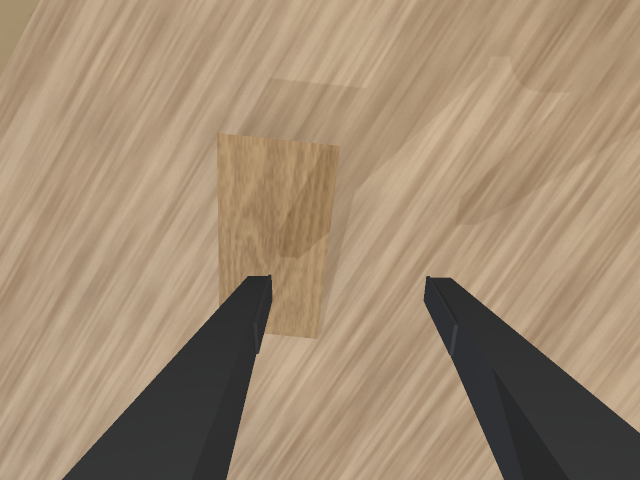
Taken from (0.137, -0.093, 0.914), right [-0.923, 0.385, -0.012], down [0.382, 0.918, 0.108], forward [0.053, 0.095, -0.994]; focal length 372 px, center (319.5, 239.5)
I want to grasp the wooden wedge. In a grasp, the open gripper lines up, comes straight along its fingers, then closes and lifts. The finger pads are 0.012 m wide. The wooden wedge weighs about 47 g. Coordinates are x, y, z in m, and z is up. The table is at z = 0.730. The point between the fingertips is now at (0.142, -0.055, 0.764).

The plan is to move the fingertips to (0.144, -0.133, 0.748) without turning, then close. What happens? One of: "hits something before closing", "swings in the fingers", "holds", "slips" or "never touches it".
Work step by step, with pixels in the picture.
Open fingertips: (201, 119) and (346, 120)
Their height above the table: 0.018 m
Way in: clear.
The fingers overlap it by 0.014 m from their tips.
They meet a corner or a slope.
That's too steep for friction to hold.
Answer: slips
